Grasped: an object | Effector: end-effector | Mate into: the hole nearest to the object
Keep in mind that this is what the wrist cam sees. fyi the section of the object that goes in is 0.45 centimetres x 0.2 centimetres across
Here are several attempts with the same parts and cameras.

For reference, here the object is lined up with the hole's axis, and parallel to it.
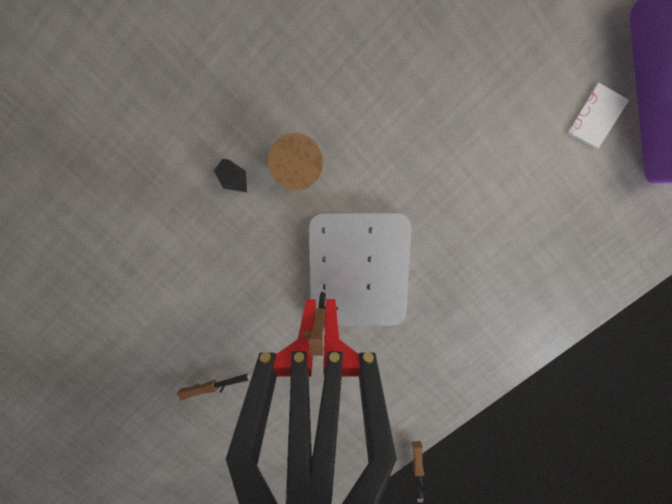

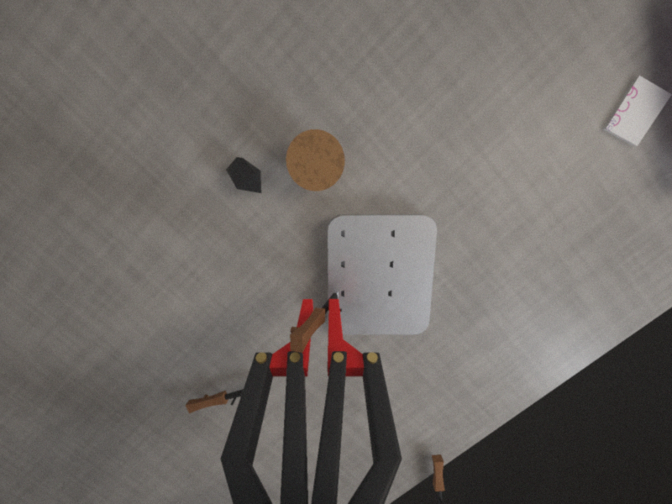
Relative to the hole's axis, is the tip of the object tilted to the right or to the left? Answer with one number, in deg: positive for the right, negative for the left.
16

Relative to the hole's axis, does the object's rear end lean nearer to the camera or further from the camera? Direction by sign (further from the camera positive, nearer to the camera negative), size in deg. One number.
-2

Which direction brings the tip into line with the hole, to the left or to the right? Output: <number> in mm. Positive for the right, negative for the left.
4
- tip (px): (337, 294)
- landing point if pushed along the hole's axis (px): (337, 293)

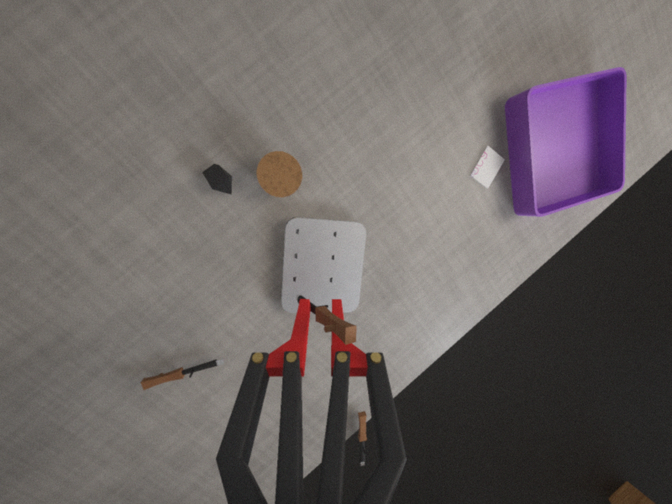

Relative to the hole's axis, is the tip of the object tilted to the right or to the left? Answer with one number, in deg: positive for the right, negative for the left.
-19

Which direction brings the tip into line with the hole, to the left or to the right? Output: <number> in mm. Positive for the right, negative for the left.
1
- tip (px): (297, 297)
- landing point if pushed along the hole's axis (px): (293, 276)

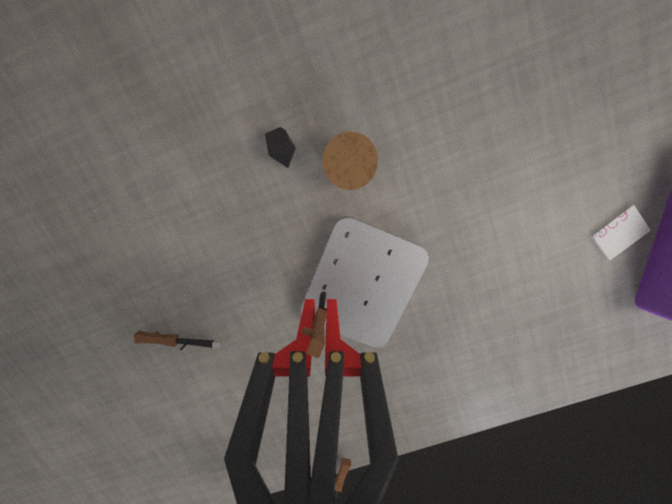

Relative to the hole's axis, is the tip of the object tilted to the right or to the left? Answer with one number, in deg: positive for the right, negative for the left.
0

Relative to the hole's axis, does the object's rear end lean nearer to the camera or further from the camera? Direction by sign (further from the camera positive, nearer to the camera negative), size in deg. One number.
0

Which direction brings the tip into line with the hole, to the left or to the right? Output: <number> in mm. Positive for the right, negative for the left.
0
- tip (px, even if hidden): (323, 292)
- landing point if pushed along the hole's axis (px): (324, 287)

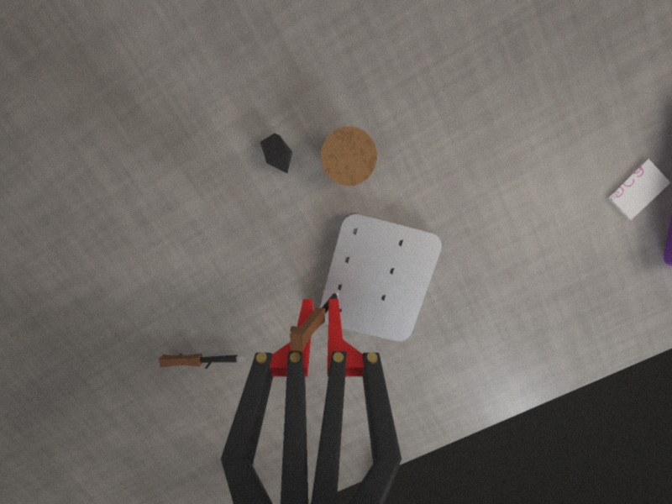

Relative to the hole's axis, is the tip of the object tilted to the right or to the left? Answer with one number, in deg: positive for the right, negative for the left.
16

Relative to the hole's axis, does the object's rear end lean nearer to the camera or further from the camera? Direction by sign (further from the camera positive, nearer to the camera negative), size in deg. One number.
-3

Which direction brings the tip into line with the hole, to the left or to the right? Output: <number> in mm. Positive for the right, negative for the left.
2
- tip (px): (337, 294)
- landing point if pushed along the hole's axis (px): (337, 290)
